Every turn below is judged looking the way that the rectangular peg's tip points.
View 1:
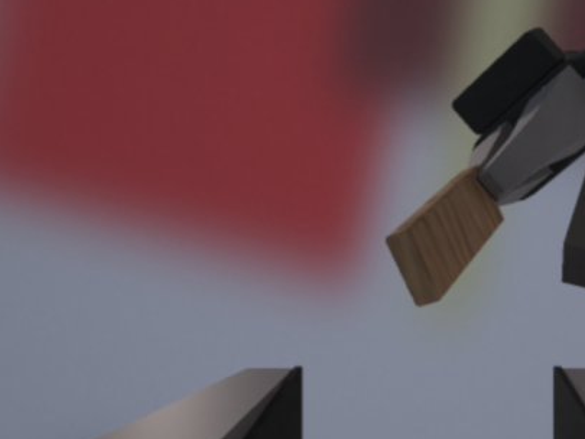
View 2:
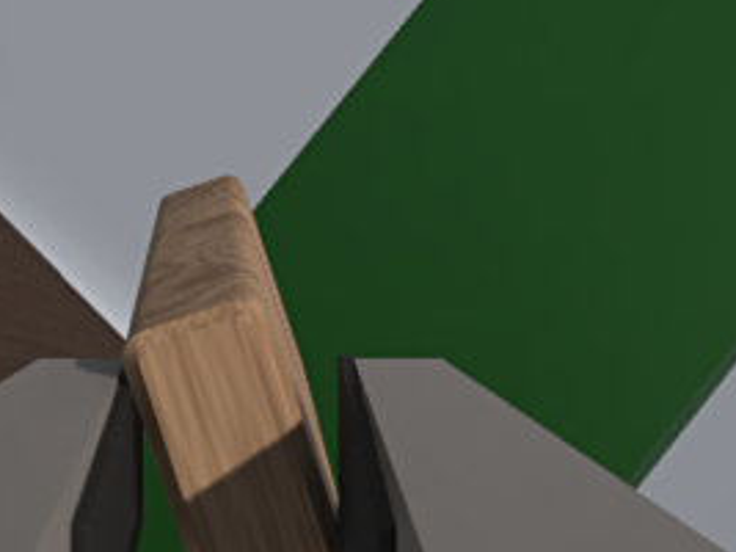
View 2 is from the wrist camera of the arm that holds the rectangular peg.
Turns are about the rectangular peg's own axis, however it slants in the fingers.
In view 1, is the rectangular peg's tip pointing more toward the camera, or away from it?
Toward

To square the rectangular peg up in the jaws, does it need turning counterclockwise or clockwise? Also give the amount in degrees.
Clockwise, 18 degrees
